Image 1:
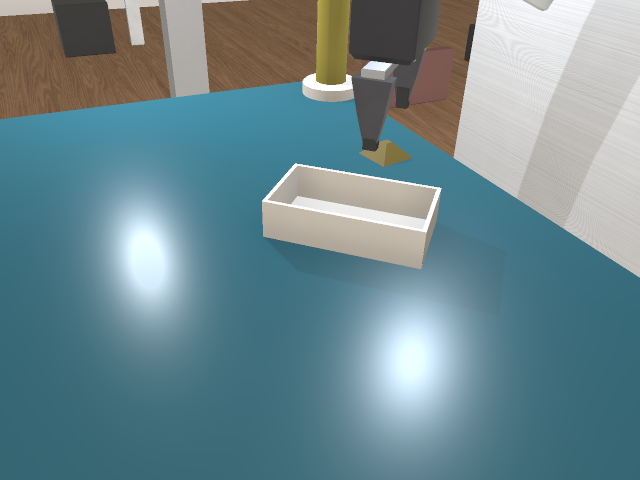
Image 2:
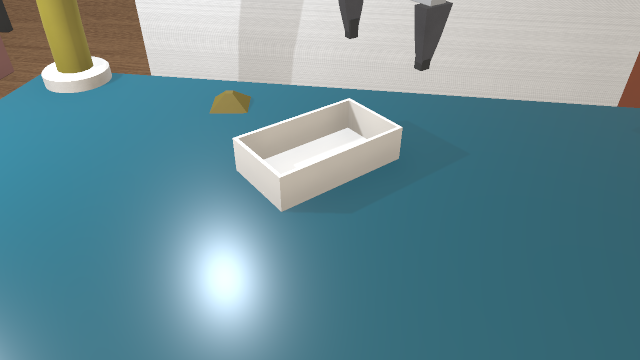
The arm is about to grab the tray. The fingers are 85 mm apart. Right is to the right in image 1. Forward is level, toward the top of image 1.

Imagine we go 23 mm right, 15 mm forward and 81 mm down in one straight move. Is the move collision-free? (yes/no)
yes
